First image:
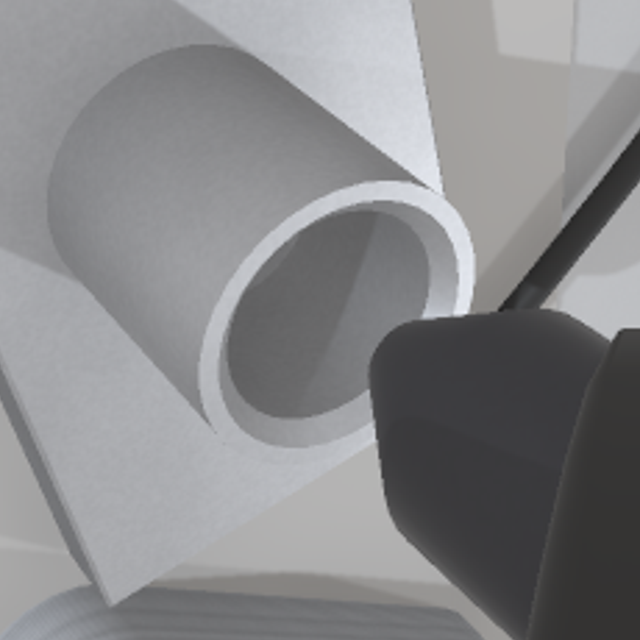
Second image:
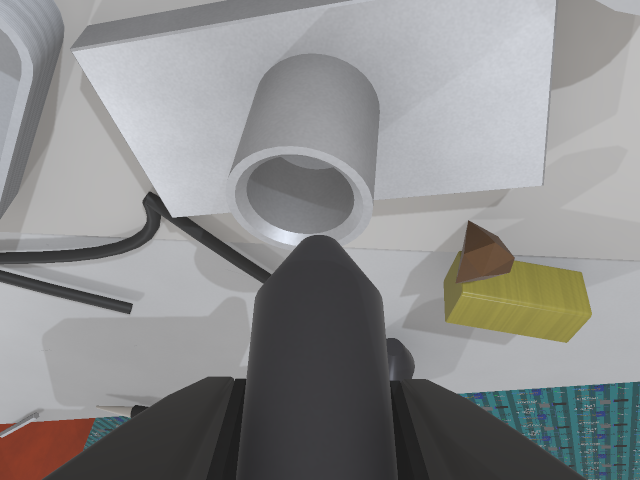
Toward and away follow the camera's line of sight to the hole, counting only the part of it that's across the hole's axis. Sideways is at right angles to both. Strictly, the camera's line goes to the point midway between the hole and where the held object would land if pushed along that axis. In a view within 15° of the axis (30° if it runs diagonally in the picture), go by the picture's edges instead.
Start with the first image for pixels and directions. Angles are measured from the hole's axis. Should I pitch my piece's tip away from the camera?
No.
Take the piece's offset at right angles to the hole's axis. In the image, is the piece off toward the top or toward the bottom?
Top
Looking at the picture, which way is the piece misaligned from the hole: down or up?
Up
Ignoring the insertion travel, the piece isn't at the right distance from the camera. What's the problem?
It's too close to the camera.
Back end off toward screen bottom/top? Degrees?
Toward screen top, 2.7°
